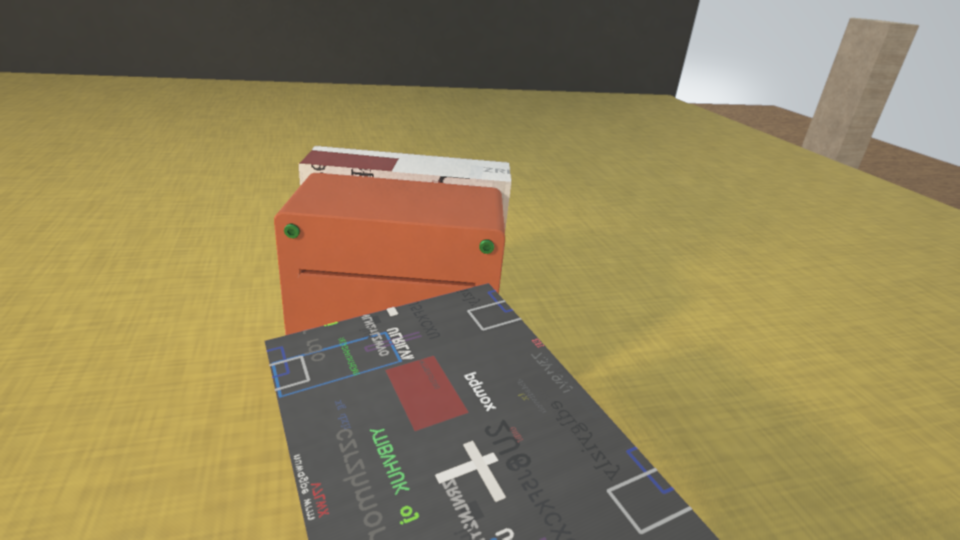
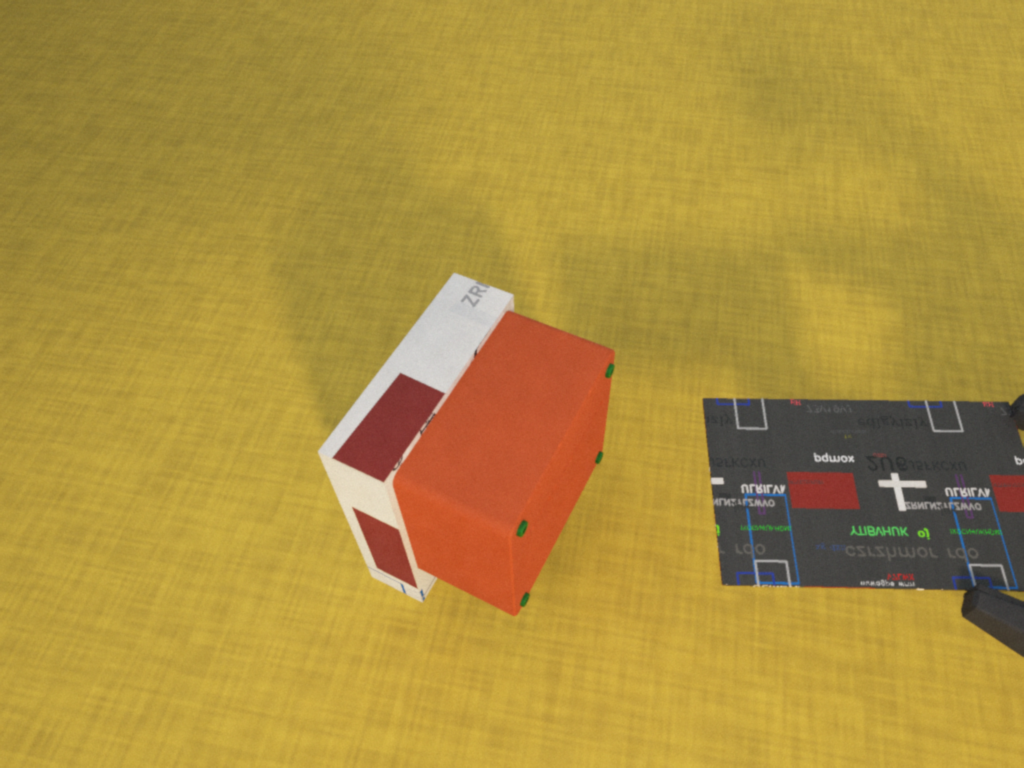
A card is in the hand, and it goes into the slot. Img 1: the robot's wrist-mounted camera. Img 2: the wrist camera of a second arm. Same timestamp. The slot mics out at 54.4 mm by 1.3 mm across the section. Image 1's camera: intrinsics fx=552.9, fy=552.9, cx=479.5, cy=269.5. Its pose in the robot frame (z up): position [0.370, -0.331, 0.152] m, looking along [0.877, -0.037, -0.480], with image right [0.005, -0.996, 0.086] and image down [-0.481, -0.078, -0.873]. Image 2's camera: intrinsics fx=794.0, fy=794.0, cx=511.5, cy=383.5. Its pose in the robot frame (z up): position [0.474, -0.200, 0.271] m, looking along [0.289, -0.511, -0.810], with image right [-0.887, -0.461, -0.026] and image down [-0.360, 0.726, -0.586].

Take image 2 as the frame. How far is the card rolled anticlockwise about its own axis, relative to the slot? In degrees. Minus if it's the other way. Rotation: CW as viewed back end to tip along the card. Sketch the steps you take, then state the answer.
Across its tip, its midline runs from [702, 402] to [721, 579]
Matched to the slot, that would run from [701, 407] to [723, 576]
So it's rolled about 6° anticlockwise
=> 6
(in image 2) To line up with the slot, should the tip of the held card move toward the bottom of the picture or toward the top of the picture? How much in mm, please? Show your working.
Tip at [711, 486], slot at [564, 469]
Gap along the axis ≈ 40.8 mm
Pushed straight in, it lands at [574, 429]
Its miss has a component of 41.1 px toward the top of the picture
Scale that way ≈ 3.44 px/mm
Offset = 41.1 / 3.44 = 11.9 mm
=> 11.9 mm down
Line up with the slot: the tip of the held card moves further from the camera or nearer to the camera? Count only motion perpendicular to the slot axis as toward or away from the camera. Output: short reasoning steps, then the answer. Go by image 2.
Image 2: tip at [711, 486], slot at [564, 469]
Image 1: tip at [384, 310], slot at [388, 278]
Let g be the gap along the axis, d the offset away from image 2's camera, and s the offset downward in image 2
s ≈ -11.9 mm
In image 2 it looks 38.0 mm out along the axis: 0.98 g + 0.19 d = 38.0
In image 1 it looks 1.3 mm across the axis (right is positive): 0.69 d - 0.73 s = 1.3
Solving: g = 40.9 mm, d = -10.7 mm
=> Further
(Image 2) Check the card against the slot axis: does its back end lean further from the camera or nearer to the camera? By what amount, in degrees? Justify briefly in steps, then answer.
If it were straight, the card would be seen about 89° from end-on
It's seen about 102° from end-on
Its back end leans 102 - 89 = 13° further from the camera, so its tip points nearer to the camera
=> 13° further
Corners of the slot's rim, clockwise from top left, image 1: [303, 270], [472, 283], [472, 287], [303, 274]
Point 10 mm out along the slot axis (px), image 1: [383, 295]
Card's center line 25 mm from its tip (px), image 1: [421, 376]
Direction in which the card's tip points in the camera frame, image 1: [-0.43, -0.47, 0.77]
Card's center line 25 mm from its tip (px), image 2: [805, 487]
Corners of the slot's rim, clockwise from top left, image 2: [600, 403], [600, 405], [524, 543], [524, 541]
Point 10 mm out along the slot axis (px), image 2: [595, 483]
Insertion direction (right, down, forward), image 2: [-0.89, -0.36, 0.29]
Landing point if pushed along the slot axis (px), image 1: [406, 236]
